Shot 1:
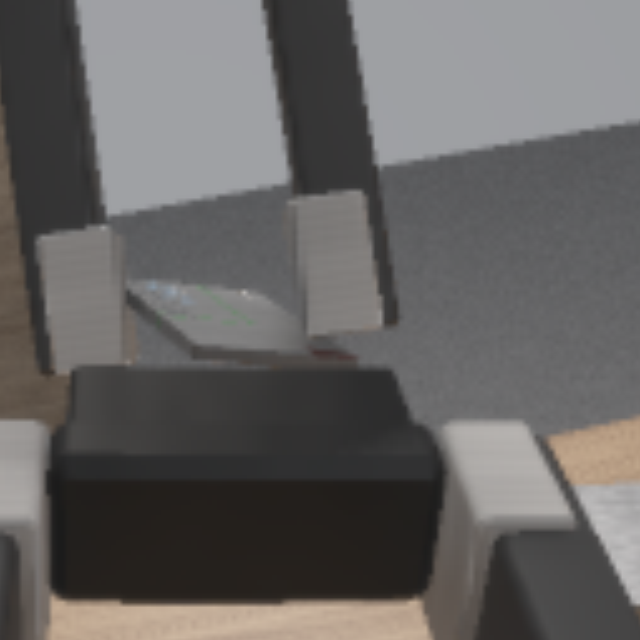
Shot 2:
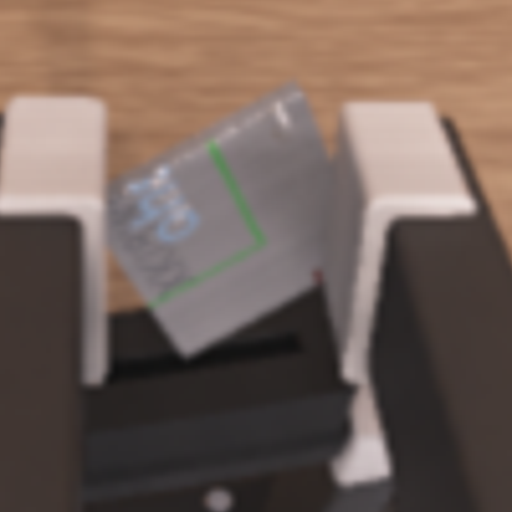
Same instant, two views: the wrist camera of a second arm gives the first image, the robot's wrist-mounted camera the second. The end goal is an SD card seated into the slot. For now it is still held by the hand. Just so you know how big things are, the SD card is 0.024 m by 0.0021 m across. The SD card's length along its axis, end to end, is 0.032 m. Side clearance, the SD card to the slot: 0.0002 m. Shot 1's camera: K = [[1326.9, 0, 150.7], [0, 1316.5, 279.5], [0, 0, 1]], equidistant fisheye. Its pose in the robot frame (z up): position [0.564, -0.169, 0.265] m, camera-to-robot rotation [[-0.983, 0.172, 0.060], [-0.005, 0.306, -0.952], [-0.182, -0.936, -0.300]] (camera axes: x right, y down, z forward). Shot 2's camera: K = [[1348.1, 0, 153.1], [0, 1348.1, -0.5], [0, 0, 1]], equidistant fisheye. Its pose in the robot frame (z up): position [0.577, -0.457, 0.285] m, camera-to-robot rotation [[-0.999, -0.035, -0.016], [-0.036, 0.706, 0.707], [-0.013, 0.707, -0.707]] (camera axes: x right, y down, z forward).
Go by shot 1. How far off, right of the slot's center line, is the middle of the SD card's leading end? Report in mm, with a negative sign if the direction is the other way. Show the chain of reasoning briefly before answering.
Leading end at (279, 359), slot at (231, 426)
Gap along the axis ≈ 15.4 mm
Pushed straight in, it lands at (292, 418)
Its miss has a component of 60.7 px right
Scale that way ≈ 8.51 px/mm
Offset = 60.7 / 8.51 = 7.1 mm
Answer: 7.1
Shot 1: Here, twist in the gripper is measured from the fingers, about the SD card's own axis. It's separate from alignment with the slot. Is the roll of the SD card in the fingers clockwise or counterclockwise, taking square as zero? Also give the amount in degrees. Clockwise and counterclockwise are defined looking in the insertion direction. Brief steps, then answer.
Across its leading end, its midline runs from (277, 367) to (280, 352)
Square in the fingers, that would run from (279, 367) to (278, 352)
So it's rolled about 22° counterclockwise
Answer: counterclockwise, 22 deg
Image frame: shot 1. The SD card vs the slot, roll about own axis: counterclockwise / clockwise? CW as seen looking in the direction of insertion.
counterclockwise
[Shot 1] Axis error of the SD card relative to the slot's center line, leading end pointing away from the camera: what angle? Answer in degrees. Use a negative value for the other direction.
-3
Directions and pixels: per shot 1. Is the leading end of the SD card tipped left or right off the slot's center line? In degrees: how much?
right, 21 deg
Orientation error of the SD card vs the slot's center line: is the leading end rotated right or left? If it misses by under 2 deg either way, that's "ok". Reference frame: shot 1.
right
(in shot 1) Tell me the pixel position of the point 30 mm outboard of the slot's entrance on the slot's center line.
(217, 319)
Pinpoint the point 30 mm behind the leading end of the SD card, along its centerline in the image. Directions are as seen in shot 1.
(190, 294)
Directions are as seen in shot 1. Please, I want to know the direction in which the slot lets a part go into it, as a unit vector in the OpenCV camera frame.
[0.01, 0.40, -0.92]
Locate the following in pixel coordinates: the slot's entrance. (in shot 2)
(202, 356)
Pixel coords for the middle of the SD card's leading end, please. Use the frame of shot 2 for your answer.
(273, 300)
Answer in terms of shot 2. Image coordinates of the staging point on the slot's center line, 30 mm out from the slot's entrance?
(221, 239)
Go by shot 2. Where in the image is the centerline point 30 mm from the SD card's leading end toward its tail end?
(196, 156)
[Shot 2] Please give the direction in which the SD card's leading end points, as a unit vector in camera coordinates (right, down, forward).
[0.32, 0.64, 0.70]
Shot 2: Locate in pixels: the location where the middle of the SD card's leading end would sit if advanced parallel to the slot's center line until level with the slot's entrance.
(260, 355)
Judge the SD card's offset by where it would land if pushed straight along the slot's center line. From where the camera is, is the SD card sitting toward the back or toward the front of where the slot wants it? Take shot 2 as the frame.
back
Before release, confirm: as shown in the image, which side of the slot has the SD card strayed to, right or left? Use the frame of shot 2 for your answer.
Right
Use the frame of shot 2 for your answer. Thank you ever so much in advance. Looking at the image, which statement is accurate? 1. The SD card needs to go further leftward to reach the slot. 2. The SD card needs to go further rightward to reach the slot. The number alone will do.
1
